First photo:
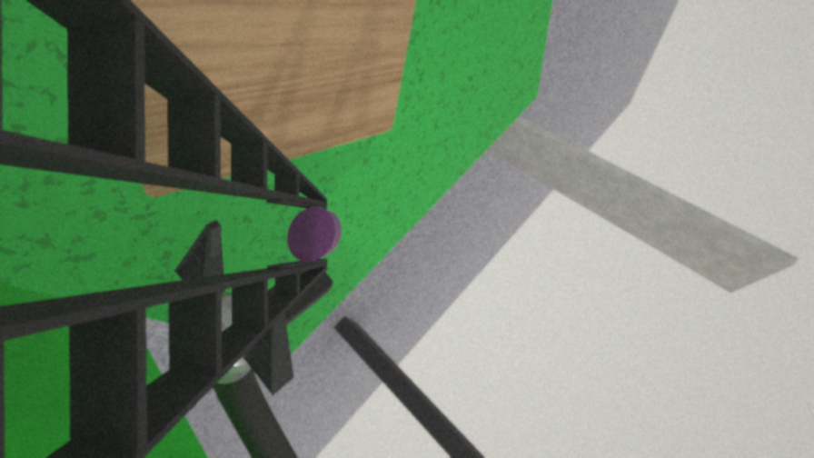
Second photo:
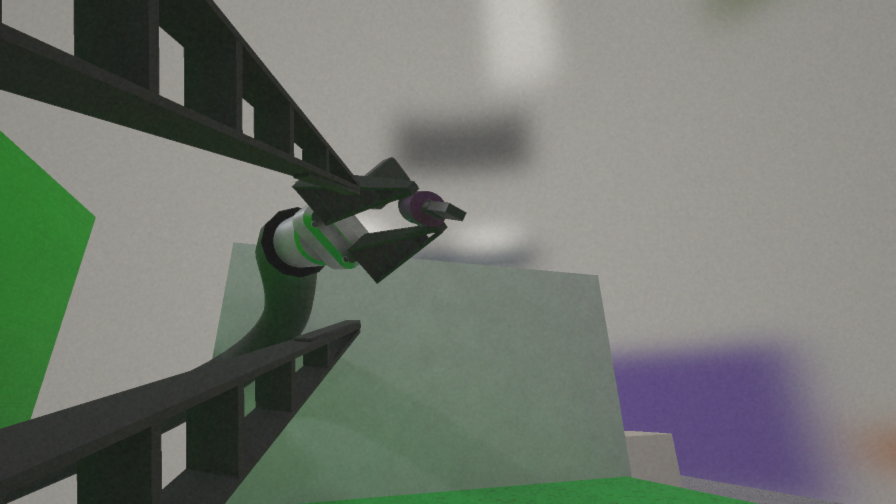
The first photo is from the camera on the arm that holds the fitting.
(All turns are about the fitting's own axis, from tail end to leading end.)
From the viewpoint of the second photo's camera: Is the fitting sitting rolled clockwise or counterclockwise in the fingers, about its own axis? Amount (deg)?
25.0° counterclockwise
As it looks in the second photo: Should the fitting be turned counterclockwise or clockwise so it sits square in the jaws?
clockwise
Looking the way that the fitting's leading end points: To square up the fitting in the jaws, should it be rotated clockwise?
no
